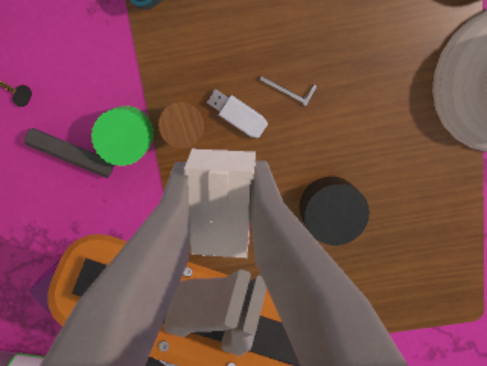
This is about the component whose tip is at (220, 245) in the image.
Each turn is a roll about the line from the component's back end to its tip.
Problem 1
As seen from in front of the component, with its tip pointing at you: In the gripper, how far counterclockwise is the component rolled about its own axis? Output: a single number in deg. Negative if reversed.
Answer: 7
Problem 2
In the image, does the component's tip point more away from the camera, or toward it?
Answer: away
